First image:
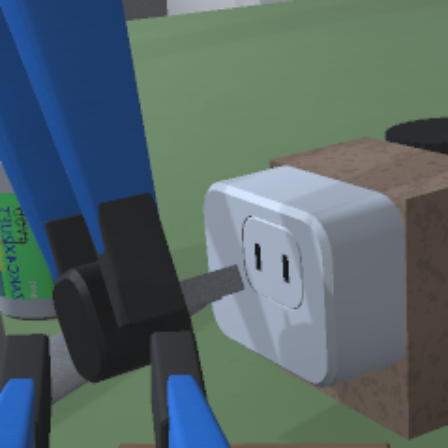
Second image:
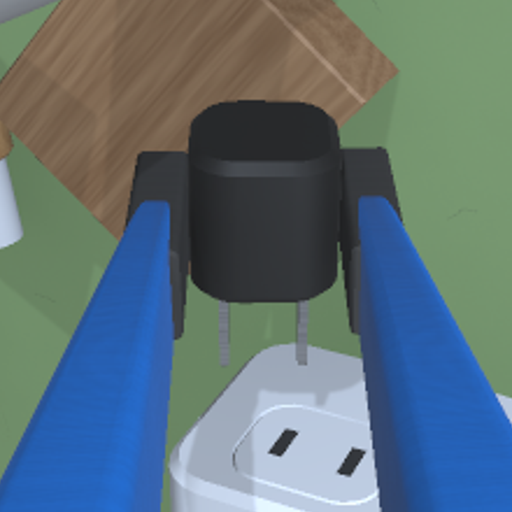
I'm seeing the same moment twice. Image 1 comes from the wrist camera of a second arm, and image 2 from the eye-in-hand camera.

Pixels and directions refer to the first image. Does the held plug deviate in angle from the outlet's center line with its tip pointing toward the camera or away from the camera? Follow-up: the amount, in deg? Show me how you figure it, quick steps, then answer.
Tip at (229, 282)
30 mm back along its center line: (118, 316)
If it were straight, that would be at (119, 314)
The difference has a component of 0.6 px away from the camera
At about 1.65 px/mm, that's 0.6 / 1.65 = 0.4 mm
Its rear end leans asin(0.4 / 30) = 1° that way, so its tip points toward the camera
=> Toward, 1 degree

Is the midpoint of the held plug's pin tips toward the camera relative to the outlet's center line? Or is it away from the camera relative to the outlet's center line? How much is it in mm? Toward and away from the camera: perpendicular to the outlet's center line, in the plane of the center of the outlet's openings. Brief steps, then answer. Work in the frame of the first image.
The first image: tip at (229, 282), outlet at (271, 262)
The second image: tip at (263, 356), outlet at (317, 452)
Let g be the gap along the axis, d the offset away from the first image's camera, and s the offset downward in the first image
s ≈ 1.7 mm
In the first image it looks 11.1 mm out along the axis: 0.86 g + 0.51 d = 11.1
In the second image it looks -9.2 mm across the axis (right is positive): 1.0 d + 0.01 s = -9.2
Solving: g = 18.4 mm, d = -9.2 mm
=> Toward, 9.2 mm

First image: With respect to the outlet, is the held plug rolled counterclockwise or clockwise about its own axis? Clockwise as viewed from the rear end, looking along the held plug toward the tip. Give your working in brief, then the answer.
Across its tip, its midline runs from (224, 269) to (233, 294)
Matched to the outlet, that would run from (227, 269) to (230, 294)
So it's rolled about 26° counterclockwise
=> Counterclockwise

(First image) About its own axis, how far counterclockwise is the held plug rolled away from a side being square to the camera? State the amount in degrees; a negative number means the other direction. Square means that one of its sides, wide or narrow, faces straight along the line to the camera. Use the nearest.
3

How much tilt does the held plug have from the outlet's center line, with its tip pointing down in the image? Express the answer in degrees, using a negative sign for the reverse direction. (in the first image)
-1

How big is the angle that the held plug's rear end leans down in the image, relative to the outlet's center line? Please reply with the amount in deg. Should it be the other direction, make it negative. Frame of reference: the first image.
1
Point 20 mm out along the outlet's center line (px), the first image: (204, 282)
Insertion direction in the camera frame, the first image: [0.87, -0.28, 0.41]
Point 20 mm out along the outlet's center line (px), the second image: (318, 355)
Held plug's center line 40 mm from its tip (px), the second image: (264, 135)
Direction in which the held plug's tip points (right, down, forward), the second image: [-0.04, 0.90, 0.44]
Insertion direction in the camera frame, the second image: [-0.02, 0.89, 0.46]
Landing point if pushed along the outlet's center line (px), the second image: (263, 444)
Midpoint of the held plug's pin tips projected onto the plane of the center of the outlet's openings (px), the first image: (291, 263)

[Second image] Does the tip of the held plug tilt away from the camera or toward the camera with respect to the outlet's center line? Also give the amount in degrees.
Toward, 1 degree
